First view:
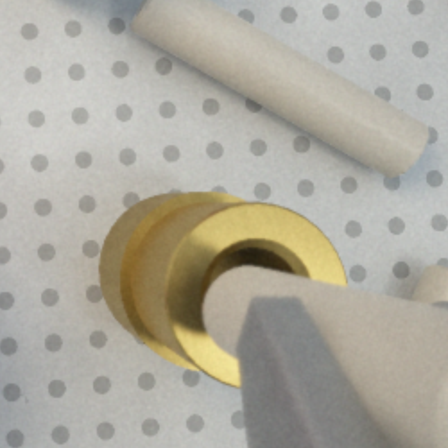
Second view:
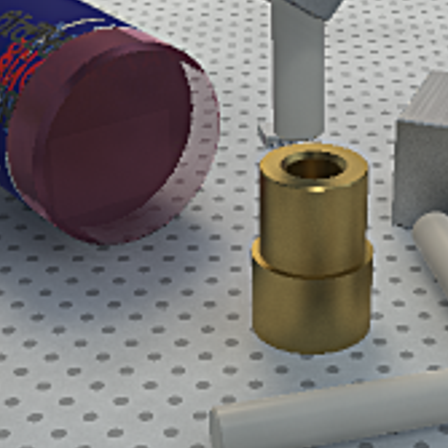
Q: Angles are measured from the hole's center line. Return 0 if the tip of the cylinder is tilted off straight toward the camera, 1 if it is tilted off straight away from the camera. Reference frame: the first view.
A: 1
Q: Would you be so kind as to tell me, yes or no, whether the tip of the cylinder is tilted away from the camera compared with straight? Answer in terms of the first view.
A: Yes
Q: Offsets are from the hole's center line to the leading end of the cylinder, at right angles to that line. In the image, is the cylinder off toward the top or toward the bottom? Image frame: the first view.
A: Bottom
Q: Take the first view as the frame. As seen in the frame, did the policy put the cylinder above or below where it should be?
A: Below
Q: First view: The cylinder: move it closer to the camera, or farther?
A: Farther
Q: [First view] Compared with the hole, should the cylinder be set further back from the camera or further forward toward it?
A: Further back
